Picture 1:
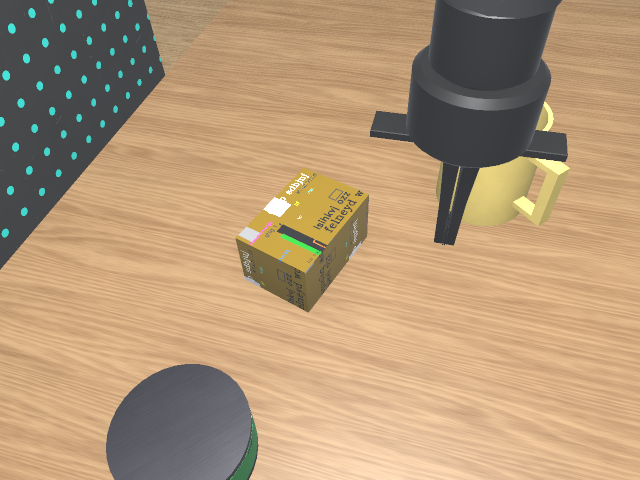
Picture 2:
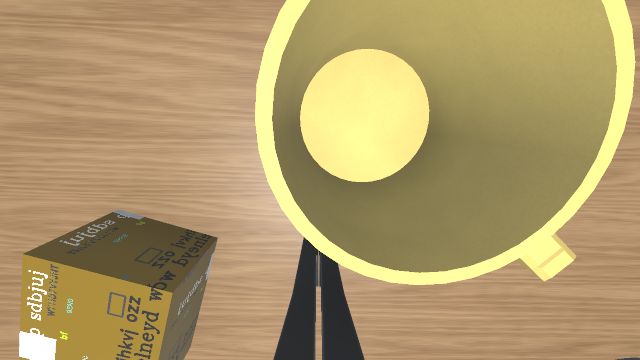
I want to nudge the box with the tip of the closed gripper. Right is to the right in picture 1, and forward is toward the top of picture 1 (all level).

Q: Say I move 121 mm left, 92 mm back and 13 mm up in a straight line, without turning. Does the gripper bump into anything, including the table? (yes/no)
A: no
